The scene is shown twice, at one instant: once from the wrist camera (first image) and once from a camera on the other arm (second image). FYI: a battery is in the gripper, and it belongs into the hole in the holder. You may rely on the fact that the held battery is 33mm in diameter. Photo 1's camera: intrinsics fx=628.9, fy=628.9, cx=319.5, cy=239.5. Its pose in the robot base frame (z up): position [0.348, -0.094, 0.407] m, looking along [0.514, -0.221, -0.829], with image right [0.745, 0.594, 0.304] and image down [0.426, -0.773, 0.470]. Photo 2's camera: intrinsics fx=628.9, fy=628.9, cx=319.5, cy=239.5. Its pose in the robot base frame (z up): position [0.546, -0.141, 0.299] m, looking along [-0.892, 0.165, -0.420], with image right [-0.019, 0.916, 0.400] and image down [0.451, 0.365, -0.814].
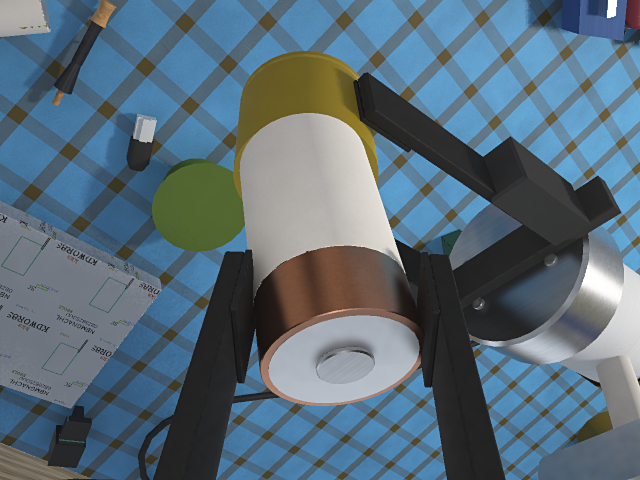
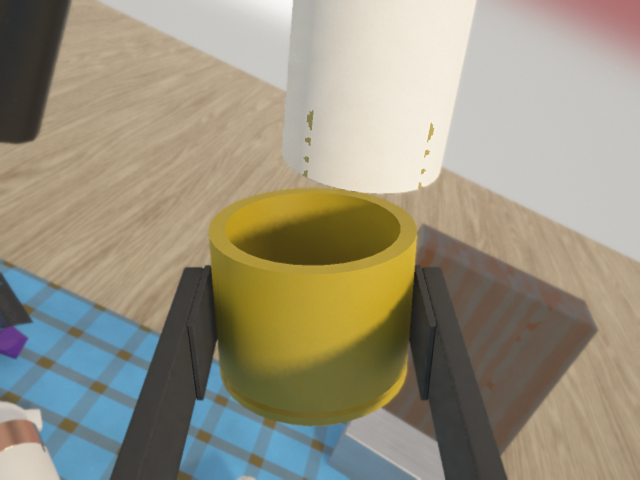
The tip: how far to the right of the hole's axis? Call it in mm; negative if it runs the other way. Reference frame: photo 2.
10
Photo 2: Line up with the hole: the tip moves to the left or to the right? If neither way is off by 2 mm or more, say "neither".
left
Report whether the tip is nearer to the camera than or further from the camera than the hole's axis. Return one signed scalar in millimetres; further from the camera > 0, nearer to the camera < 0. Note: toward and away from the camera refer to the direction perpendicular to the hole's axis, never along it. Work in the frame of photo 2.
10
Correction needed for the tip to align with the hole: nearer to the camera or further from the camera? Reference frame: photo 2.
nearer
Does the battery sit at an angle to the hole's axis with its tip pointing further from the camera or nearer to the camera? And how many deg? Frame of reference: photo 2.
further, 5°
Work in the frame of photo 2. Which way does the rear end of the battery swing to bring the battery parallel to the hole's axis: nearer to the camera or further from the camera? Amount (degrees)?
further, 5°
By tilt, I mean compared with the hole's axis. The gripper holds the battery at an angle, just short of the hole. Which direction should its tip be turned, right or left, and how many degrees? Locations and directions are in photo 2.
Right, 6 degrees
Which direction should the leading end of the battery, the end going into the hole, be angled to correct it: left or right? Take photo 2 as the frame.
right
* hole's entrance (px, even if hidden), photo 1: (306,177)
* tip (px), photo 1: (303,165)
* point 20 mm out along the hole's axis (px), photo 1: (306,227)
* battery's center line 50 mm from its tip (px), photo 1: (335,317)
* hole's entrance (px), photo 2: (312,224)
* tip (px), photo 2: (360,159)
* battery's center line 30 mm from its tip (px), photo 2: (381,9)
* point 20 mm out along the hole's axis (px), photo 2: (312,127)
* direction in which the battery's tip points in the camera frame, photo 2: [-0.10, 0.86, 0.50]
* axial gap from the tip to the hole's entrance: 11 mm
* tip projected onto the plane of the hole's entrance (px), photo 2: (359,206)
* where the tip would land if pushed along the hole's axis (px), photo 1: (302,140)
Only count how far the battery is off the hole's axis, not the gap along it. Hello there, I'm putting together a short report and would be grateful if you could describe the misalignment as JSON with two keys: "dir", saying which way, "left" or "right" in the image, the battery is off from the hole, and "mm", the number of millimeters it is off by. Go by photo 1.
{"dir": "left", "mm": 1}
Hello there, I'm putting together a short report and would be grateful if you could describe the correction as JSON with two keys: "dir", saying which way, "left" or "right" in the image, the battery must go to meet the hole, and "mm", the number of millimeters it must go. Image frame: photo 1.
{"dir": "right", "mm": 1}
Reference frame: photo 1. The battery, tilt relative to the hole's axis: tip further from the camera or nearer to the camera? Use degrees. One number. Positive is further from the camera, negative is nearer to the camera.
1
